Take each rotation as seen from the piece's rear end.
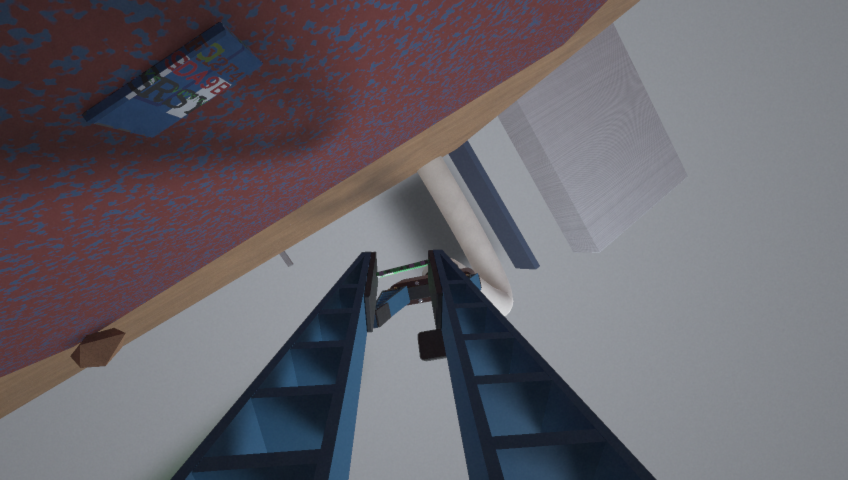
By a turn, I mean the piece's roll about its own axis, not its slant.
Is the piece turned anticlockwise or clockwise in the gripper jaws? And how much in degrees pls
12 degrees anticlockwise
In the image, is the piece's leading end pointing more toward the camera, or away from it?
away
